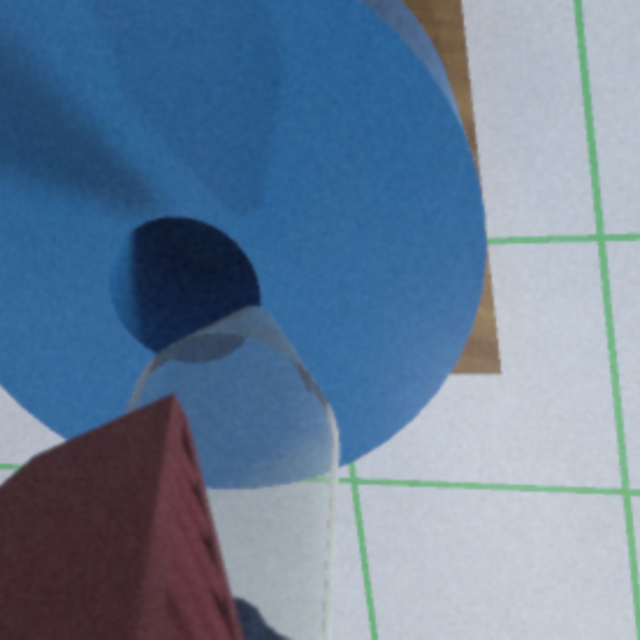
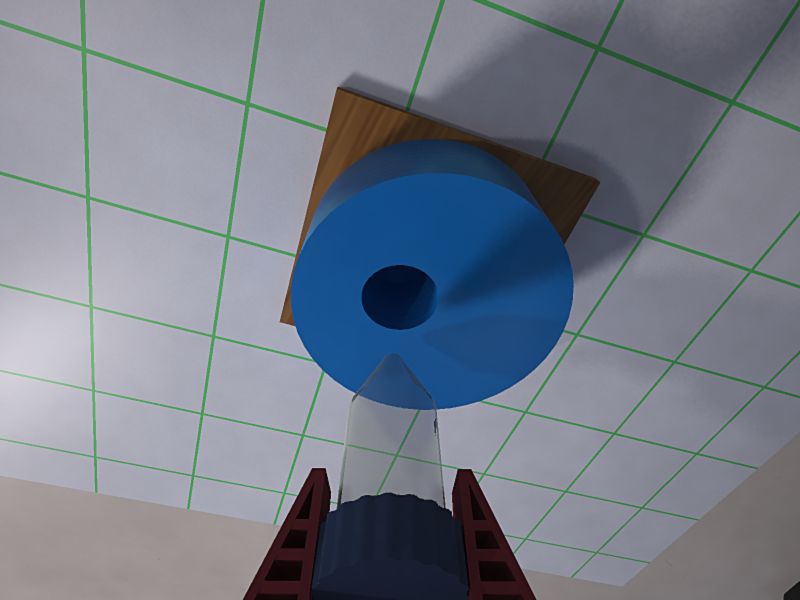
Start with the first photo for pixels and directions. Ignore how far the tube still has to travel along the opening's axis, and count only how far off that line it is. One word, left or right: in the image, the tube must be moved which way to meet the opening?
left

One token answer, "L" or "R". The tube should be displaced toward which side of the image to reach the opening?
L

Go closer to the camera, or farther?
Farther.

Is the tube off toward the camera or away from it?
toward
